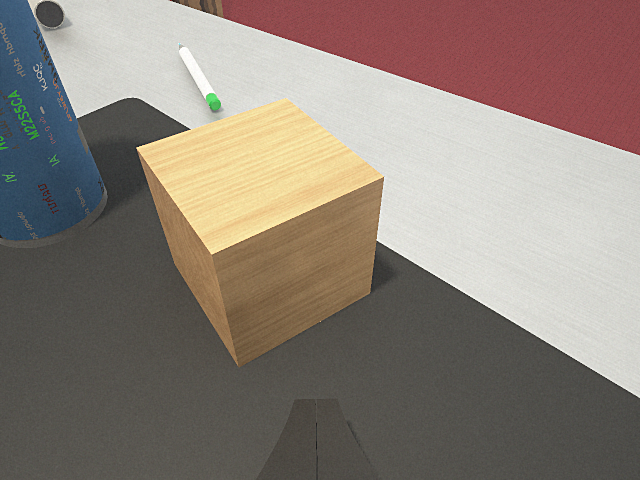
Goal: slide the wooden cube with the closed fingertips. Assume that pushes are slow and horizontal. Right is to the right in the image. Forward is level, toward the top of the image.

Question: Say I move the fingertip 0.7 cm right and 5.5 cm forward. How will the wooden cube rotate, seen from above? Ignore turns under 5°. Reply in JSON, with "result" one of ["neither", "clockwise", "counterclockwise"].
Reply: {"result": "counterclockwise"}

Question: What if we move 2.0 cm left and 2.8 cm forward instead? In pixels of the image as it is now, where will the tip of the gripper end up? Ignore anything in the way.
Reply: [254, 334]

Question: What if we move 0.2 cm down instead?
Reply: [316, 420]

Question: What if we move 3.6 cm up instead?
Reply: [315, 350]
